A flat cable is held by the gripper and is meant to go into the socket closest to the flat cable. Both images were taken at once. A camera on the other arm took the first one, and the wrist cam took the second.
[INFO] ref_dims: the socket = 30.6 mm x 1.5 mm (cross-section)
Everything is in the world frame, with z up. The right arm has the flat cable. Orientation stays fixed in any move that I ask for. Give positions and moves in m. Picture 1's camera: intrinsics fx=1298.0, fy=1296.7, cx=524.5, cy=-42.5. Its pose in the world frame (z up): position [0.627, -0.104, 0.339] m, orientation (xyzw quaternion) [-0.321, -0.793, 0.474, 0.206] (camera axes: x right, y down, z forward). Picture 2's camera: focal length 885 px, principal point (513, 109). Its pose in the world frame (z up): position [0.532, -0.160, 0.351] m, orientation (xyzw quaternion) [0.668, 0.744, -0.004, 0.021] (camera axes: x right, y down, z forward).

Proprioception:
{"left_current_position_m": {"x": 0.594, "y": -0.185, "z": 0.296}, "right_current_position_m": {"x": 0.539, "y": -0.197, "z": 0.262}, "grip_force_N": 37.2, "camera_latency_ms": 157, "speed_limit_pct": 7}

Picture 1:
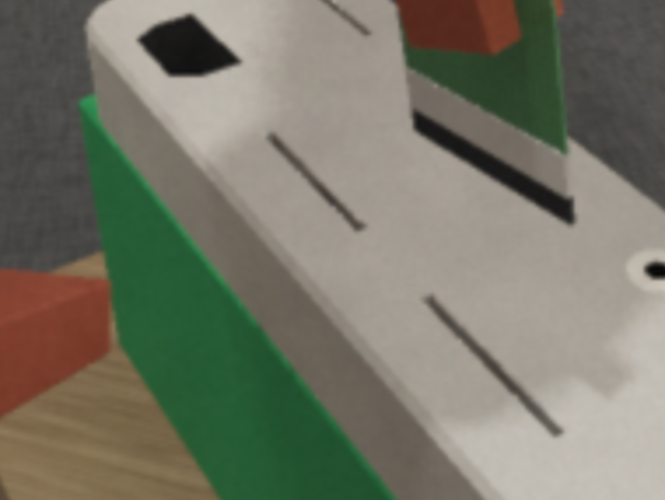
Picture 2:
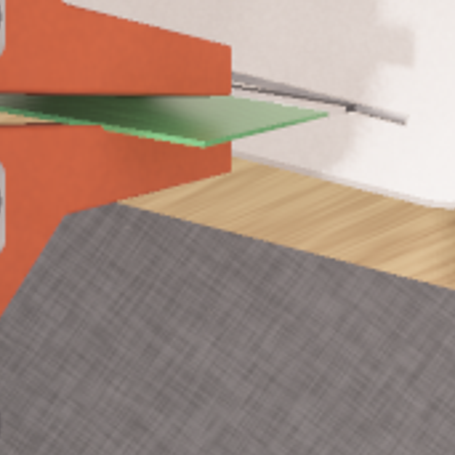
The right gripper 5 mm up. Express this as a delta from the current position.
{"x": 0.000, "y": 0.000, "z": 0.005}
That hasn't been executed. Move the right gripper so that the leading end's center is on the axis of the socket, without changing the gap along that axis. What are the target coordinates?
{"x": 0.540, "y": -0.196, "z": 0.262}
